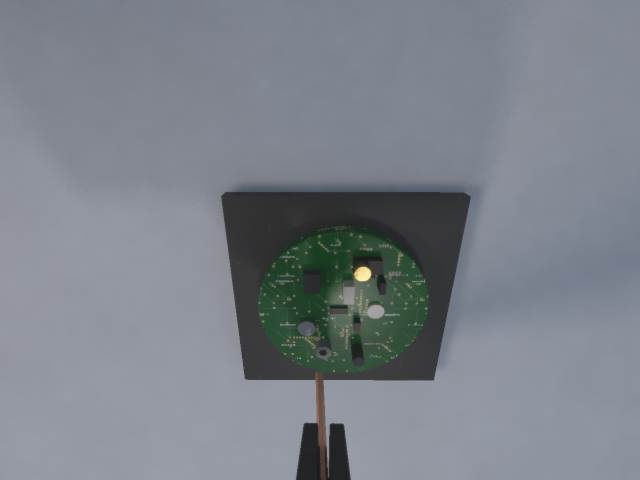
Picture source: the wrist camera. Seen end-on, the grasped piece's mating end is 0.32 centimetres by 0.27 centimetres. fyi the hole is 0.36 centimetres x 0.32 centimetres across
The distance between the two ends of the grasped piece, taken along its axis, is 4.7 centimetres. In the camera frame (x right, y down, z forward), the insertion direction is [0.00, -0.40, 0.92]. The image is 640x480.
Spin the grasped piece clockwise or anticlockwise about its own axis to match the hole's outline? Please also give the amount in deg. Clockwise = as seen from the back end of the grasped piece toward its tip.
Can't tell exactly from this view: probably between 34 deg clockwise and 7 deg anticlockwise. A closer look or another angle would help.
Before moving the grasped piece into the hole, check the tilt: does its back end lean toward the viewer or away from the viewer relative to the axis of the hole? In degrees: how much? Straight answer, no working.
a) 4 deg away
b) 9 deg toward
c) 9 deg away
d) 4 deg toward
c
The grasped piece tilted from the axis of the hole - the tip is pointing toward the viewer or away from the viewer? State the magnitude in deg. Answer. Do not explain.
9 deg toward
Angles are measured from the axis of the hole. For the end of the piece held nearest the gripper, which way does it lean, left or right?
right
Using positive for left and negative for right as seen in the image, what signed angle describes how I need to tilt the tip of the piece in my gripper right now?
-2°
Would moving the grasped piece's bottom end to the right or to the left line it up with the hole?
right
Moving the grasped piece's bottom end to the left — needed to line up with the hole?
no
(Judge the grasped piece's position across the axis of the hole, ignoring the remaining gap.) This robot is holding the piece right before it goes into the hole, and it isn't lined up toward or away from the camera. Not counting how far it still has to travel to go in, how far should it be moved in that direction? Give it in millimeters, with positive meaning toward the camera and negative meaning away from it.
+4.0 mm
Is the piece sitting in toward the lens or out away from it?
out
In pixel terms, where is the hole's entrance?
(323, 352)
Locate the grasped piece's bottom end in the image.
(319, 372)
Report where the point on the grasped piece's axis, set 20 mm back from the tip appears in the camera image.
(321, 423)
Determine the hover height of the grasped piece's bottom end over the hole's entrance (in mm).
7.0
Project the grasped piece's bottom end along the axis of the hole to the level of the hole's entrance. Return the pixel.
(319, 359)
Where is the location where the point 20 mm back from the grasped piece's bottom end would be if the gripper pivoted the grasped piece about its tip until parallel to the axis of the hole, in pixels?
(318, 418)
